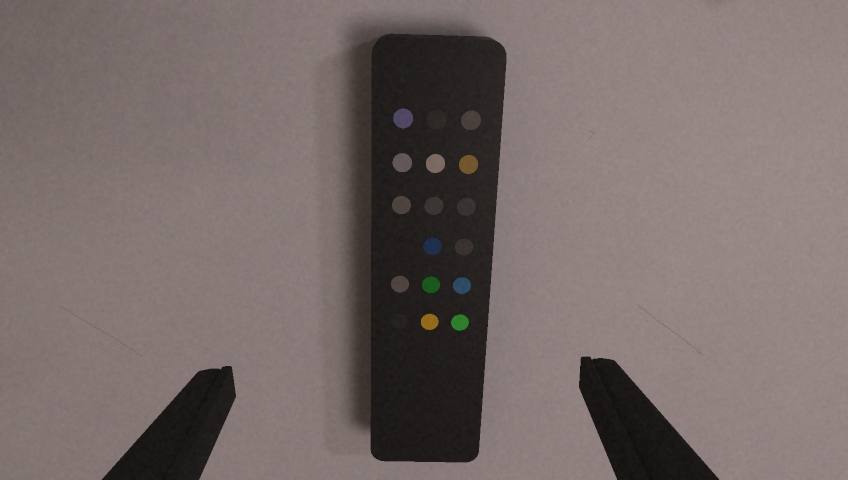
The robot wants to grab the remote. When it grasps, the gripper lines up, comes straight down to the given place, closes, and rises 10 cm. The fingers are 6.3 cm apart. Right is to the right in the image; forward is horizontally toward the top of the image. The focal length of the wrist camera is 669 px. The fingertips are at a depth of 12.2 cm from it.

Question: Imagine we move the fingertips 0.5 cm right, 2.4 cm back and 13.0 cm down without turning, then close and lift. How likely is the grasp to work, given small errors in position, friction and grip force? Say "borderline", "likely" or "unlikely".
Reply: borderline
